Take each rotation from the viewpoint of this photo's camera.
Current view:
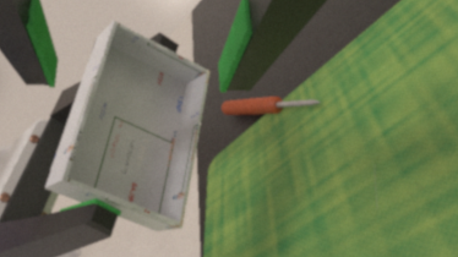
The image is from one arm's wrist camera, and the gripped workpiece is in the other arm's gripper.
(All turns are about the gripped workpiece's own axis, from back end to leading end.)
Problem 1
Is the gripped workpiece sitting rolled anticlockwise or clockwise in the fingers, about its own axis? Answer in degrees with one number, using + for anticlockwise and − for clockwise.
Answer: 6.0
